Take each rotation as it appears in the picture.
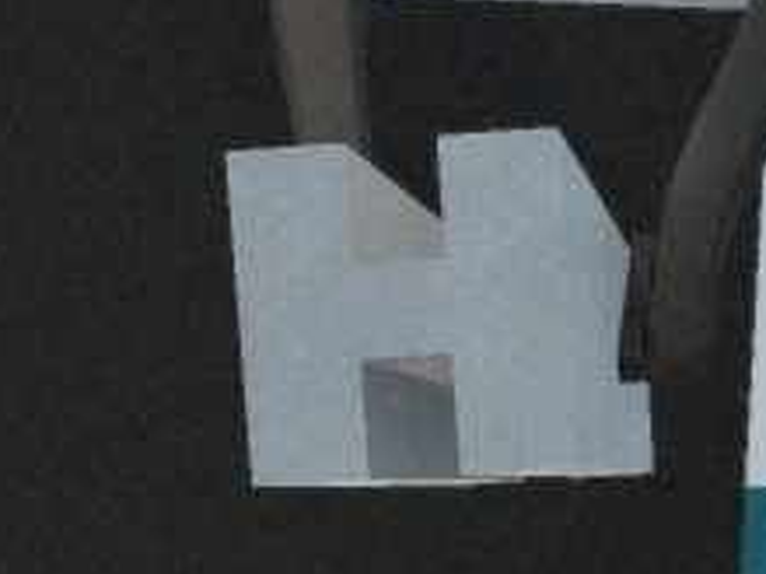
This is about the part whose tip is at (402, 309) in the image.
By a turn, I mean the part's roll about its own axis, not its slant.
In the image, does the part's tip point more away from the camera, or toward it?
toward
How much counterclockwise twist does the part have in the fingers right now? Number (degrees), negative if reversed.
+7
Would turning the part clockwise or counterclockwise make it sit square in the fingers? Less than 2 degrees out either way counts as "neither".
clockwise
